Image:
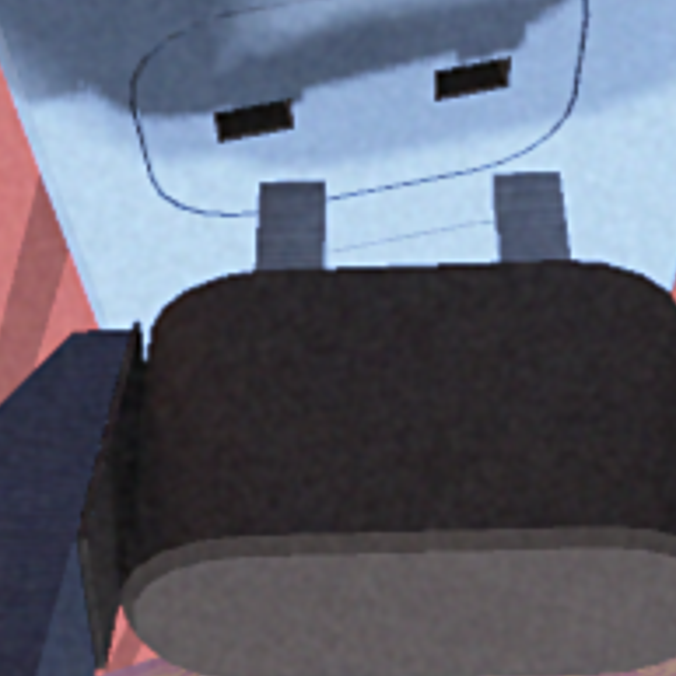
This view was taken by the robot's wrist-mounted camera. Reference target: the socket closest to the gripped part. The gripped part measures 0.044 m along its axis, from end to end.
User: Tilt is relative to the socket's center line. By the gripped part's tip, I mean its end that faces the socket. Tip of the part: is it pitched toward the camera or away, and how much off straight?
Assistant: Away, 12°

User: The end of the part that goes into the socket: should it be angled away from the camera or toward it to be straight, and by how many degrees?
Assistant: Toward the camera, 12°

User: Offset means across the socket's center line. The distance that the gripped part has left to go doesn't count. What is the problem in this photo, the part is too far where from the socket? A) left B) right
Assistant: B

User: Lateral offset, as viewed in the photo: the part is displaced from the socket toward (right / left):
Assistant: Right

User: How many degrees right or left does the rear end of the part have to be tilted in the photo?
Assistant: 10° right.
